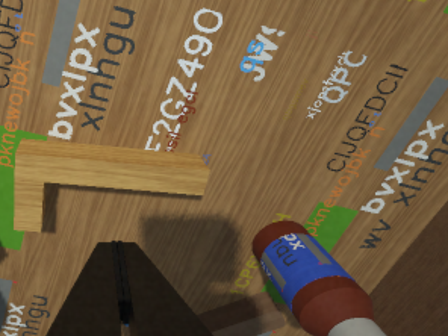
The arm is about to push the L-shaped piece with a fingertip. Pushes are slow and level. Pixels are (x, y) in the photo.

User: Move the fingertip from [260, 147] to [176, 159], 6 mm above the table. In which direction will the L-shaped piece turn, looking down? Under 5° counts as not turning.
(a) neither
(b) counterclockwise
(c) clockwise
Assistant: a
